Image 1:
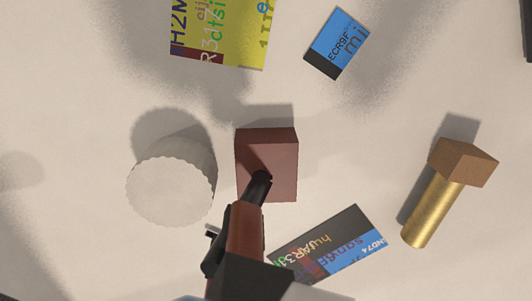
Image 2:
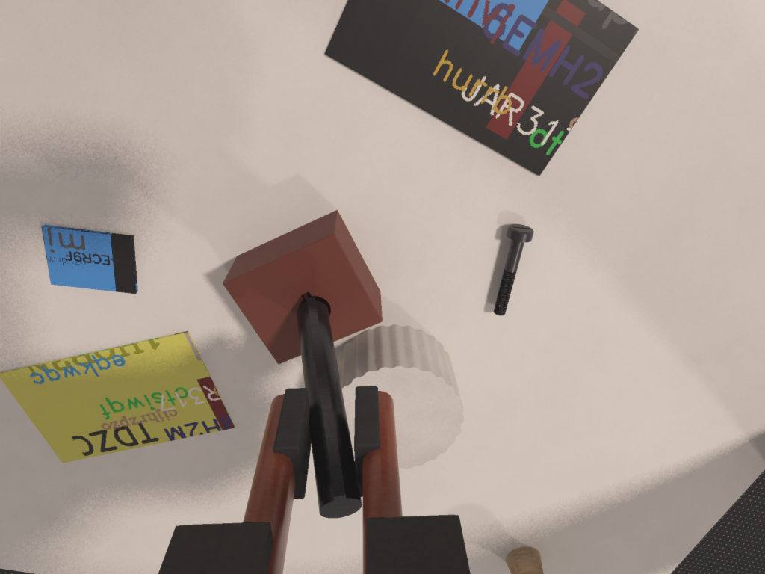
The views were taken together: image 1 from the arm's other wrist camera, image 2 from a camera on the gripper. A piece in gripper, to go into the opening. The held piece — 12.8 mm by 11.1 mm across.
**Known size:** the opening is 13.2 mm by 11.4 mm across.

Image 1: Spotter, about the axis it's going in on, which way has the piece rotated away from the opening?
Clockwise
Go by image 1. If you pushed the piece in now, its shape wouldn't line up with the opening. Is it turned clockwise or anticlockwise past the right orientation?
It's turned clockwise past it.
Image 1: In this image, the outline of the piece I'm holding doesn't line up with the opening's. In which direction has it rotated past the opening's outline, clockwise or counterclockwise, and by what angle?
Clockwise, 24°.
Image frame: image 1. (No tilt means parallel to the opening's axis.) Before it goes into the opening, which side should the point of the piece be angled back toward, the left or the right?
It should be angled back toward the left.
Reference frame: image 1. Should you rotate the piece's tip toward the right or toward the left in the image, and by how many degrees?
Toward the left, 19°
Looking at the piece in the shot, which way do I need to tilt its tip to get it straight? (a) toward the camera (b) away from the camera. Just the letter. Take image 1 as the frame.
b
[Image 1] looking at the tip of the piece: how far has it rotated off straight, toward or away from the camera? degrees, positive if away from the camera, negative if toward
-2°
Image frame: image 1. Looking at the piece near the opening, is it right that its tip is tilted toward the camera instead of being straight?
Yes
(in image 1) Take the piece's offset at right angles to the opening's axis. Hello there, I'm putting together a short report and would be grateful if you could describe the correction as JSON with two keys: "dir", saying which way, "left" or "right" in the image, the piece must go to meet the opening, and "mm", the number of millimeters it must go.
{"dir": "left", "mm": 0.7}
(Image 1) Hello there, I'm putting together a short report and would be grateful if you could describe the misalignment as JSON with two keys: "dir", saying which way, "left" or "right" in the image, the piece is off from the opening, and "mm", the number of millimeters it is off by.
{"dir": "right", "mm": 0.7}
